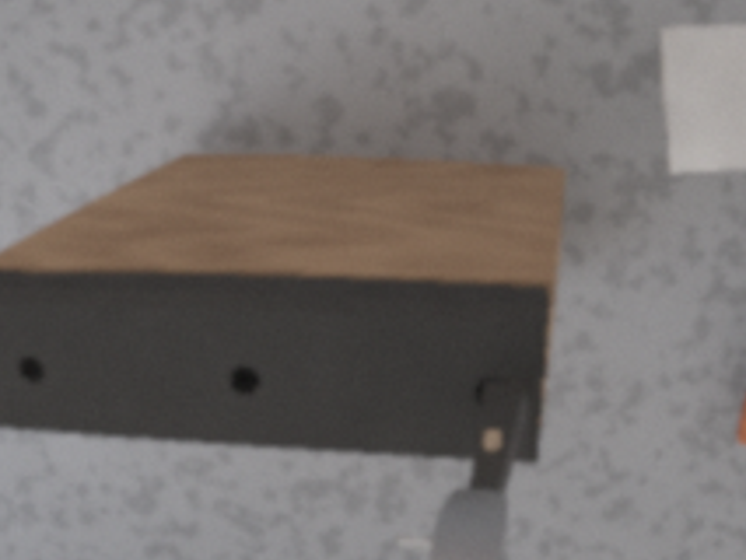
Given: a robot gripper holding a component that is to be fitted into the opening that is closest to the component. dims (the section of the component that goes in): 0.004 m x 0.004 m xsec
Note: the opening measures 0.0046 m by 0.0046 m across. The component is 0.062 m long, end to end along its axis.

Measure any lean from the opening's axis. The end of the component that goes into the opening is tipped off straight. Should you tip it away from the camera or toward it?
away
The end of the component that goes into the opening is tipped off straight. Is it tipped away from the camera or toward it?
toward
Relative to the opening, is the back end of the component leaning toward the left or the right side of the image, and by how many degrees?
Toward the left side, 5 degrees
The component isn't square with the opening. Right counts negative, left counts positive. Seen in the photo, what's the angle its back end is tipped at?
5°
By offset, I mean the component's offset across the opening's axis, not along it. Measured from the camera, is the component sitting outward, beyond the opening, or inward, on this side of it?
Inward
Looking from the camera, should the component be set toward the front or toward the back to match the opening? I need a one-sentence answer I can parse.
It should be set toward the back.
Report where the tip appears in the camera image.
[508, 387]
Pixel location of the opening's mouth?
[490, 393]
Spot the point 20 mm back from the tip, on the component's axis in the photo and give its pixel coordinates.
[492, 462]
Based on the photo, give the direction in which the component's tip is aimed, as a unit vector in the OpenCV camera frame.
[0.16, -0.48, 0.86]
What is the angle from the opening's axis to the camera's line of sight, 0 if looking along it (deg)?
26
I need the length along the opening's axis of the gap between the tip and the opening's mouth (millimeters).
0
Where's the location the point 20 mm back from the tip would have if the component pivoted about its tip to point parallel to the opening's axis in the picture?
[506, 456]
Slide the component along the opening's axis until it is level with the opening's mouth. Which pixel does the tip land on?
[508, 386]
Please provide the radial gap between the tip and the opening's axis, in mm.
3
